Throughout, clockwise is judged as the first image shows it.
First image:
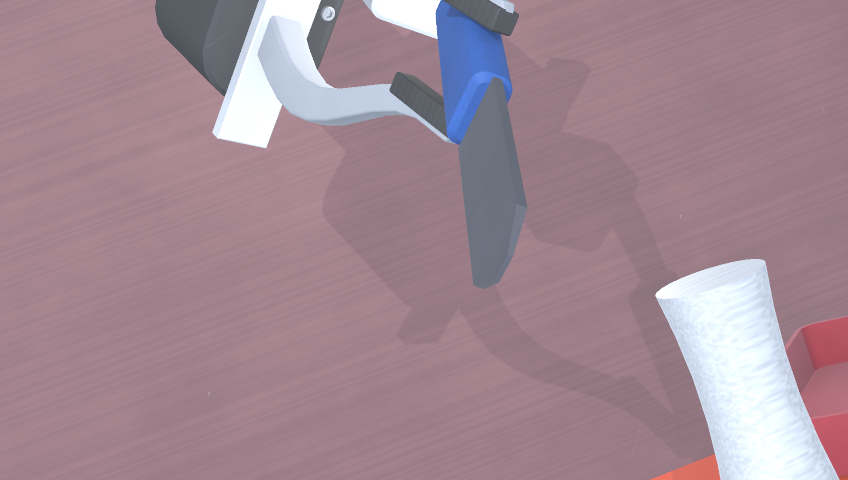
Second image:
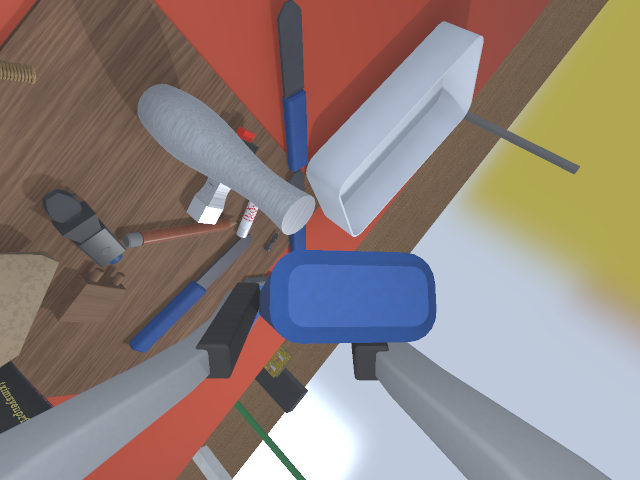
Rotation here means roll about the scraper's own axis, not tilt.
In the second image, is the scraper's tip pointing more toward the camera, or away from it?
away
